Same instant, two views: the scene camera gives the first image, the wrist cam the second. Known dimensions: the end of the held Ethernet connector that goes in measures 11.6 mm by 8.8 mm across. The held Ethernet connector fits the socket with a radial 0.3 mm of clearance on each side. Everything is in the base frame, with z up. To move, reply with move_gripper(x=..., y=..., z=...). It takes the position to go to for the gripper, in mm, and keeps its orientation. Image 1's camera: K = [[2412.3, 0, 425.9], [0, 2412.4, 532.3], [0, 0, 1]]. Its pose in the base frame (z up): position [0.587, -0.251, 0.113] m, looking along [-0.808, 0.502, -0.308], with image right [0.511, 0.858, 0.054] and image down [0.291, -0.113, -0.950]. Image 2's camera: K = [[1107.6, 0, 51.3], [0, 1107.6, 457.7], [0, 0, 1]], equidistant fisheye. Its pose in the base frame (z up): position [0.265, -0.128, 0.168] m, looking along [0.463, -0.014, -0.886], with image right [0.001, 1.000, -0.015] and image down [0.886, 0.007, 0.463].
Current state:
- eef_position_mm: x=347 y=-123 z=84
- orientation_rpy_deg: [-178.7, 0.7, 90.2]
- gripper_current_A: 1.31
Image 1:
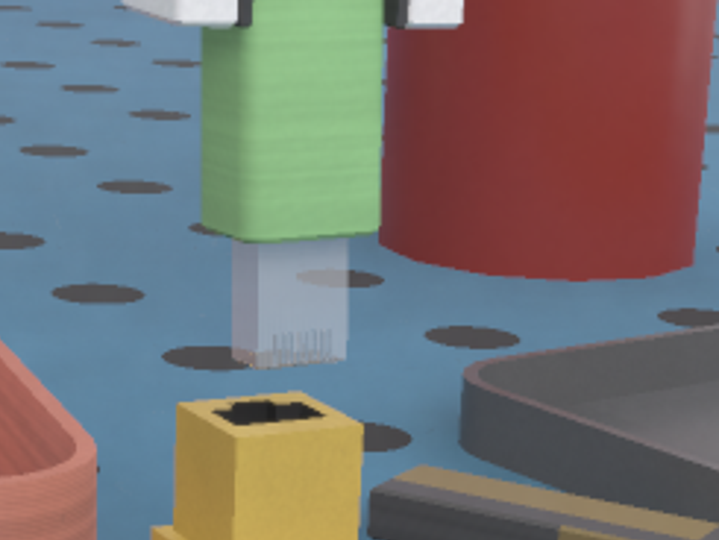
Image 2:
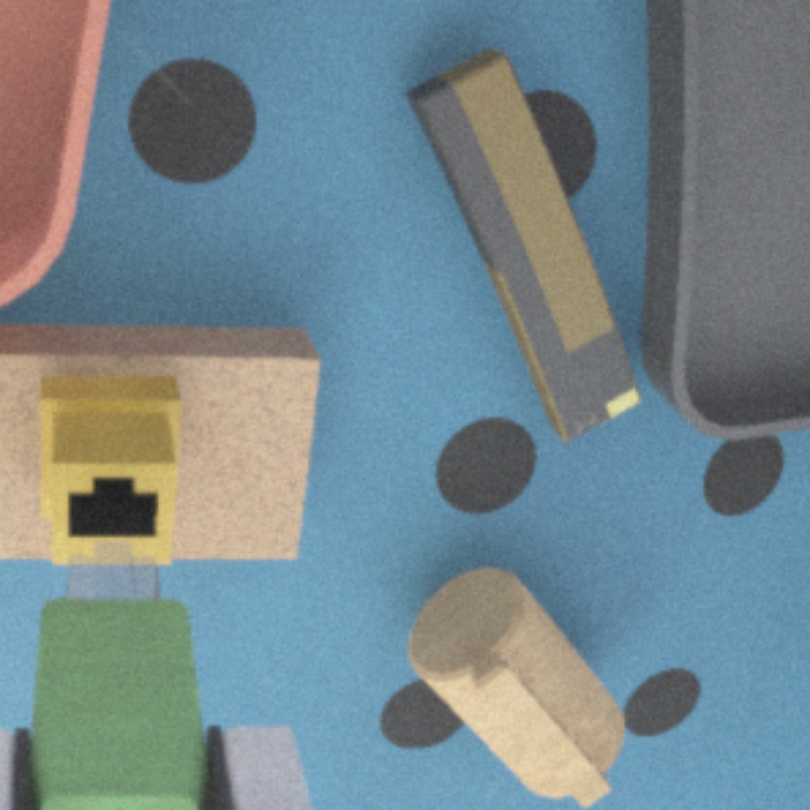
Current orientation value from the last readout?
[-178.7, 0.7, 90.2]
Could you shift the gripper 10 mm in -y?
move_gripper(x=347, y=-133, z=84)
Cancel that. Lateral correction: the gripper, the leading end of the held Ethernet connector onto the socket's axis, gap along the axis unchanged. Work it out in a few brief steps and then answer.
Now at x=347 y=-123 z=84
Move by x=-5 y=0 z=0
x: 347 - 5 = 342
y: -123 + 0 = -123
z: 84 + 0 = 84
=> move_gripper(x=342, y=-123, z=84)
